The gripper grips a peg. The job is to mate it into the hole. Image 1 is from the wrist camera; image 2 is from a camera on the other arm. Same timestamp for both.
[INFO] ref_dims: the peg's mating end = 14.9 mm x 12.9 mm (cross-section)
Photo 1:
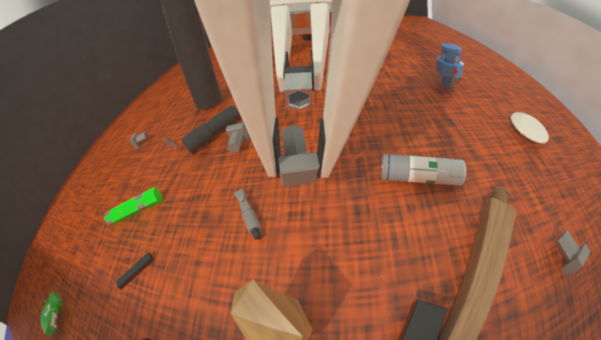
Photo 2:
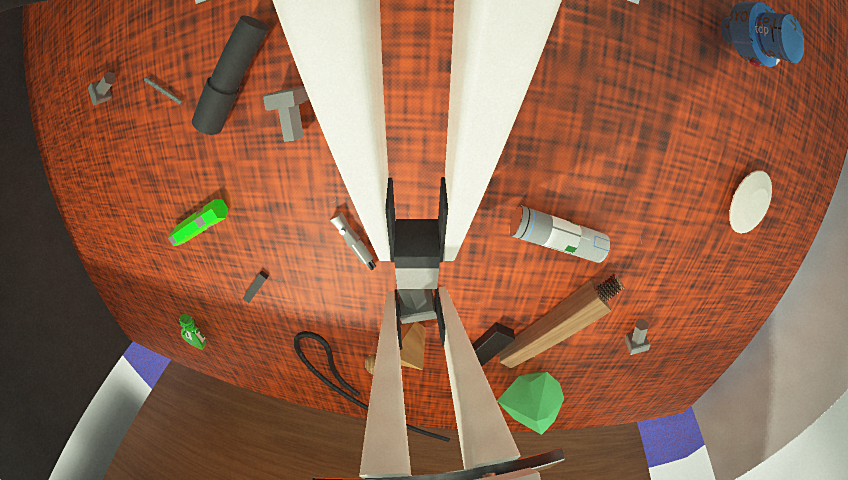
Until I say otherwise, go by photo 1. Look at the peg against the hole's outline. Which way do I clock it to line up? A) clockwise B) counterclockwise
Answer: B

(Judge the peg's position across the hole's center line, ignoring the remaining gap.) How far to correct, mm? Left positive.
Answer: -3.8 mm

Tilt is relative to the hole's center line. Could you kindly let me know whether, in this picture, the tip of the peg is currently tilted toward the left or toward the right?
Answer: The tip is tilted toward the left.

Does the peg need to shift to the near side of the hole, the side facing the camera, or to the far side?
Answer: near
